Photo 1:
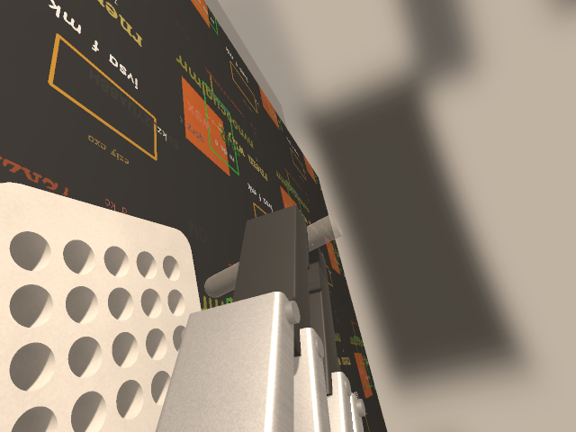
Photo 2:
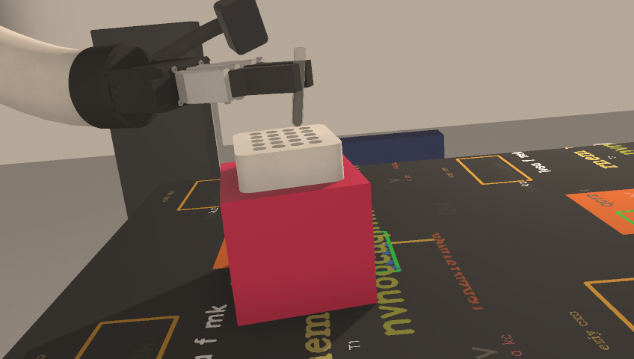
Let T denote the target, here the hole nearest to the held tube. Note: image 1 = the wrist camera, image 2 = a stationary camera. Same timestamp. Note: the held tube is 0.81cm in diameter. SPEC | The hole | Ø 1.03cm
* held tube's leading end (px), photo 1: [207, 290]
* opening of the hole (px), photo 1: [176, 302]
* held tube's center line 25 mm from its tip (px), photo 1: [262, 262]
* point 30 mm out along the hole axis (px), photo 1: [245, 281]
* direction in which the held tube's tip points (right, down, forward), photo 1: [-0.85, 0.46, 0.26]
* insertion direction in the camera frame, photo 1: [-0.91, 0.32, 0.26]
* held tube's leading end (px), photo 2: [297, 127]
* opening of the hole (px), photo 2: [296, 144]
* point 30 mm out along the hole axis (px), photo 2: [292, 103]
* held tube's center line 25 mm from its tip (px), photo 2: [298, 91]
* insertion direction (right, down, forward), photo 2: [0.08, 0.95, 0.29]
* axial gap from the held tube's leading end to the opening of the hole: 12.8 mm
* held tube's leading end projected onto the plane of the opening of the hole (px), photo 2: [298, 144]
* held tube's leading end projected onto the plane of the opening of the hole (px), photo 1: [178, 299]
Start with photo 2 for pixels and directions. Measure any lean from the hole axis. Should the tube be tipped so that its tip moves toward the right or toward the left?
Its tip should move toward the right.
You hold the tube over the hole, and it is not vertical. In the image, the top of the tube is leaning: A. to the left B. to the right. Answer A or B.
B
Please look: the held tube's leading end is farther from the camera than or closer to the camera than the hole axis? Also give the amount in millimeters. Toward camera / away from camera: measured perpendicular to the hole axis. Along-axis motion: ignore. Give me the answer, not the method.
1.6 mm closer
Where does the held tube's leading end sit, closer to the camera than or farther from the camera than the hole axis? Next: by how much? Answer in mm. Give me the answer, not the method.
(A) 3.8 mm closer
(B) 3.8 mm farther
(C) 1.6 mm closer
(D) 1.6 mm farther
C
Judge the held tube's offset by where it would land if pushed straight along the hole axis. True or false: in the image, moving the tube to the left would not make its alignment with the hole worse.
True
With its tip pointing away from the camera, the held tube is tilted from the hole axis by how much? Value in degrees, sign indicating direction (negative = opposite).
-4
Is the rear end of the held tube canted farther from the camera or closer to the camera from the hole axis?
farther
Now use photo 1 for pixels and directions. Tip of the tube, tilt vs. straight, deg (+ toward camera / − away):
-2°
